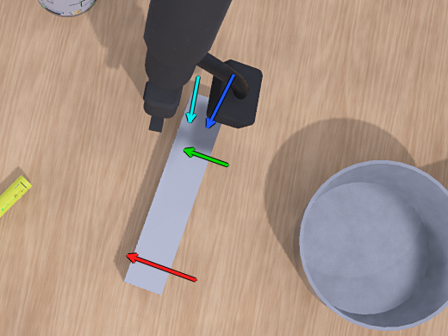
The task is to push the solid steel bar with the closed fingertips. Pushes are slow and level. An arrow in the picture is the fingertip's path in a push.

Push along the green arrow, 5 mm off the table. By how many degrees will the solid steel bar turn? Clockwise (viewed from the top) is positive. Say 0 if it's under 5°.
-18
